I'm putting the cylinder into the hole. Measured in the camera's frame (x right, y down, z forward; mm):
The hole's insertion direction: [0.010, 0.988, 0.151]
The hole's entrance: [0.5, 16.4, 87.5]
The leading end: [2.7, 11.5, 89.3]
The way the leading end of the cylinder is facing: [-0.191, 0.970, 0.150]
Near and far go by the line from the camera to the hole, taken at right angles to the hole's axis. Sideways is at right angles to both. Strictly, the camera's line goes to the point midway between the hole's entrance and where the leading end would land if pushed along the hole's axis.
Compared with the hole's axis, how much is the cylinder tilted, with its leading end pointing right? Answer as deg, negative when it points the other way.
-12

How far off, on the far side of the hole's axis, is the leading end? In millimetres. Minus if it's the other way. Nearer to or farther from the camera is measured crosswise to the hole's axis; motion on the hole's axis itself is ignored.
2

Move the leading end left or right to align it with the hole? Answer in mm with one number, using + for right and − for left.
-2
